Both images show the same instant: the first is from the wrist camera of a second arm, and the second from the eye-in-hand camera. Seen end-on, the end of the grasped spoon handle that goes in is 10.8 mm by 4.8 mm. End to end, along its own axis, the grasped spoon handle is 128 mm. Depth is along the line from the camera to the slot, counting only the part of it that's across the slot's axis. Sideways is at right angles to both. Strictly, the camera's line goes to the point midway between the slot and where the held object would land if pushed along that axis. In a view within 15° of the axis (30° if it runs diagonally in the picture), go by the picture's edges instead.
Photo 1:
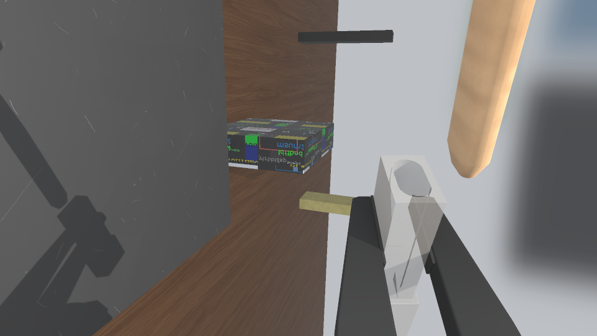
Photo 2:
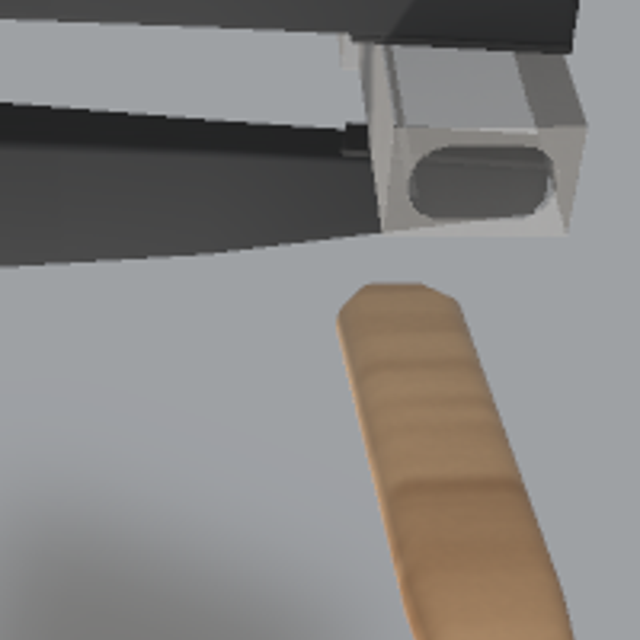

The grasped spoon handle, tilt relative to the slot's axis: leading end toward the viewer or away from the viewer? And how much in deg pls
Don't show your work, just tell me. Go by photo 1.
0.9° toward
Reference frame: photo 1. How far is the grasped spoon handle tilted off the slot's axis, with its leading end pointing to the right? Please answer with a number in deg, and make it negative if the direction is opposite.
5.6
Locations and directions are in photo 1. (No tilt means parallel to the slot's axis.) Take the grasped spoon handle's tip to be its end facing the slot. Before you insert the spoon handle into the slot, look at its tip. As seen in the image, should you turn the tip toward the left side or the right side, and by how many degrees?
The left side, 5.6 degrees
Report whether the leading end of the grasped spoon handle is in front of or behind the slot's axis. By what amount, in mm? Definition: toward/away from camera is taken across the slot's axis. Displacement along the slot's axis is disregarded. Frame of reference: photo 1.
4.4 mm in front
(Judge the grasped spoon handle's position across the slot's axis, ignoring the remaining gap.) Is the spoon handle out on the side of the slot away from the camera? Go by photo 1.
No
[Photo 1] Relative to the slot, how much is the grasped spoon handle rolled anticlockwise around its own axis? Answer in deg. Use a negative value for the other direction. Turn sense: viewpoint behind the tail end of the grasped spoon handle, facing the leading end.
0.0
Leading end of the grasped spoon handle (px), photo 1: (463, 167)
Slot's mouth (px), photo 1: (410, 176)
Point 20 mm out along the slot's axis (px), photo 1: (431, 93)
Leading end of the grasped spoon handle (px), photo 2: (392, 298)
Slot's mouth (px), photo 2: (482, 183)
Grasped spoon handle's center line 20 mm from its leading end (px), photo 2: (428, 419)
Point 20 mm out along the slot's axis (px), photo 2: (511, 309)
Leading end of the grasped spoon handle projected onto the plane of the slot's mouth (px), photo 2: (384, 245)
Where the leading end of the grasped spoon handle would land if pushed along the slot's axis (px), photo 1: (450, 201)
